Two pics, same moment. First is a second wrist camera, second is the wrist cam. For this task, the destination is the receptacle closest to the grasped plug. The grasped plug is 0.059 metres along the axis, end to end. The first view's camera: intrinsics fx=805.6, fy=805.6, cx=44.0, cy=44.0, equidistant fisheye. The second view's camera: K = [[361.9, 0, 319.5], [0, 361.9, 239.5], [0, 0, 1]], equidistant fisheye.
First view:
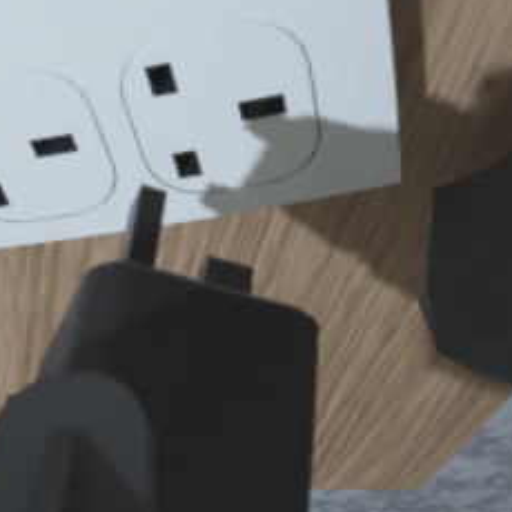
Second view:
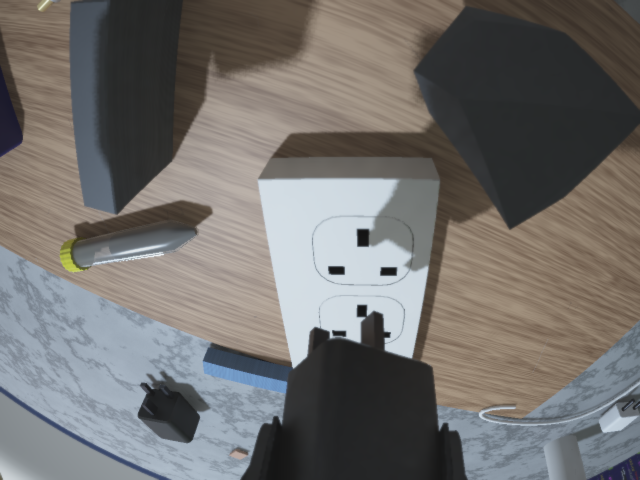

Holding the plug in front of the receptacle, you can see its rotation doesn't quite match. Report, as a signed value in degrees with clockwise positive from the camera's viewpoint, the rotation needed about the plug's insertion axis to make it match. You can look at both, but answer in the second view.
-32 degrees
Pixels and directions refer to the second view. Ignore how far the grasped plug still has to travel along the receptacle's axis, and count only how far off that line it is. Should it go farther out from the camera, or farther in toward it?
Farther in toward the camera, 8.1 mm.
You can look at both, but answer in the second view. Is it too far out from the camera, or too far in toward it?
Too far out from the camera, 8.1 mm.
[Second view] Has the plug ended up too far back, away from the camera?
Yes
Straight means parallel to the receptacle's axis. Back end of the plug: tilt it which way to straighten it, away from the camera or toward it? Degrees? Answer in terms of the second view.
Toward the camera, 7°
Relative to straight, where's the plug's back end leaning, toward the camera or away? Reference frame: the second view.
It's leaning away from the camera.
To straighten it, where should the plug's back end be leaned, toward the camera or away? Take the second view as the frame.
It should be leaned toward the camera.
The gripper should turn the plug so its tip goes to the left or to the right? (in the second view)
So the tip goes to the right.
